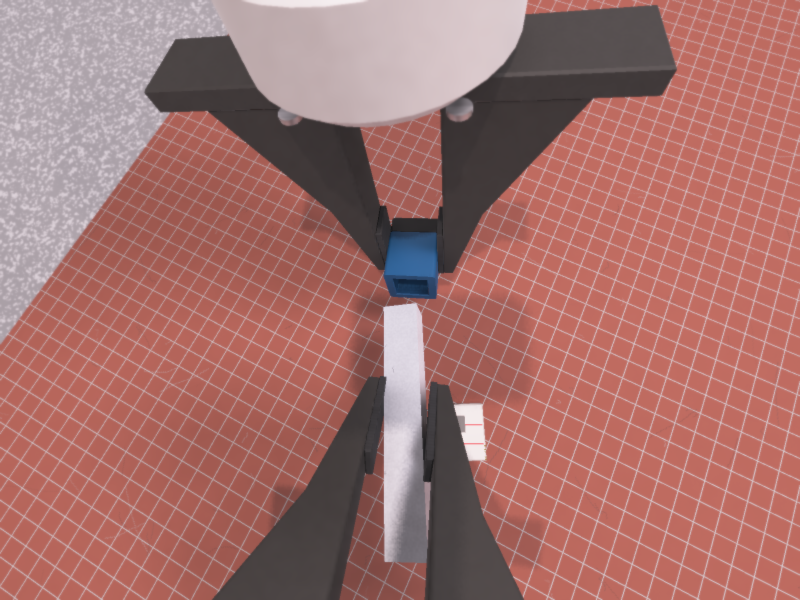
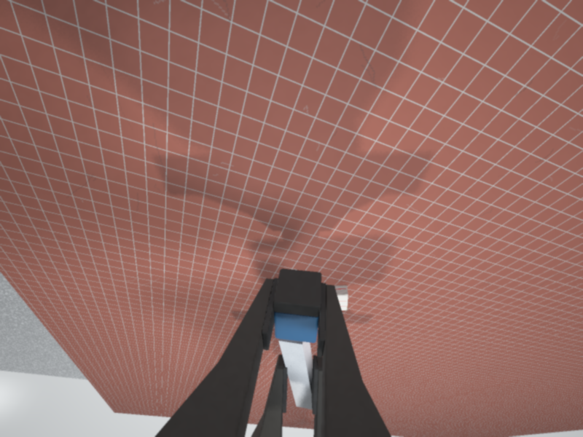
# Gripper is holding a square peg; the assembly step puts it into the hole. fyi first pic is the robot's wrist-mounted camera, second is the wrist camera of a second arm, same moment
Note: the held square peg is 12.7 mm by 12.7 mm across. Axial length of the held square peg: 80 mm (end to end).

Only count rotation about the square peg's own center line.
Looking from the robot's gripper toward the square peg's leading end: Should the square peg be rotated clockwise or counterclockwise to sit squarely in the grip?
Clockwise
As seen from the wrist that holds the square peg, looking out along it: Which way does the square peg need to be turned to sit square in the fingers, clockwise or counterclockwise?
Clockwise
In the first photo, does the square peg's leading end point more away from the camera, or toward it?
Away
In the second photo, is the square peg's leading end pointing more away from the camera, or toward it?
Toward
